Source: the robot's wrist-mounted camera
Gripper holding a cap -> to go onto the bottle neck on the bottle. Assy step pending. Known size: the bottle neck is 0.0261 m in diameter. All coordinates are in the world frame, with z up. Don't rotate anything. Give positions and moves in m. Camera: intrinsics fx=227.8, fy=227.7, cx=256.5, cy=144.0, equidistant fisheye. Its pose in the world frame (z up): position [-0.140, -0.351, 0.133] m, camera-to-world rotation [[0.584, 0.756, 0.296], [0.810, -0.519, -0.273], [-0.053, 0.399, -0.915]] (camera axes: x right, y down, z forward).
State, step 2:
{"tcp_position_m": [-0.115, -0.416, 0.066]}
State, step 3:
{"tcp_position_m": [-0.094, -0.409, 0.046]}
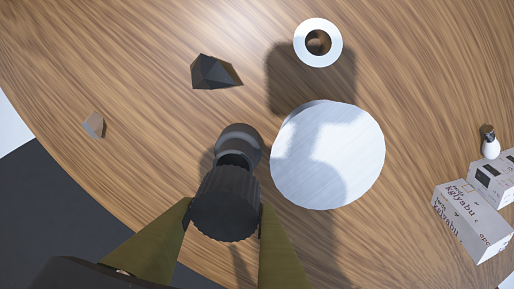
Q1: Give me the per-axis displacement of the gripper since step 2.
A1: [0.021, 0.007, -0.020]
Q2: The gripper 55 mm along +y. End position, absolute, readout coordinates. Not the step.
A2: [-0.094, -0.354, 0.046]
